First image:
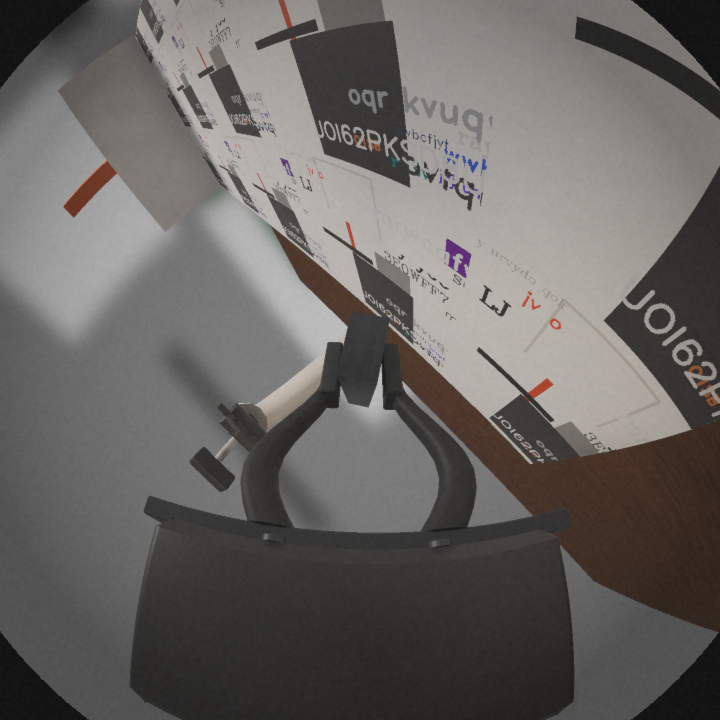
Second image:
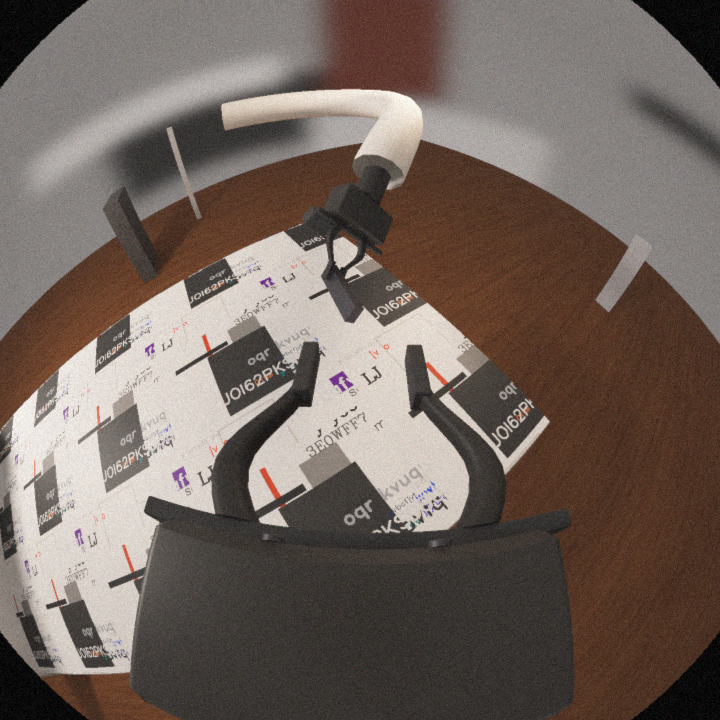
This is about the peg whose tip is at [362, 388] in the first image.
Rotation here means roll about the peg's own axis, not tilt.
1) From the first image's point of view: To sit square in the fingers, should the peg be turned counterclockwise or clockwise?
Counterclockwise
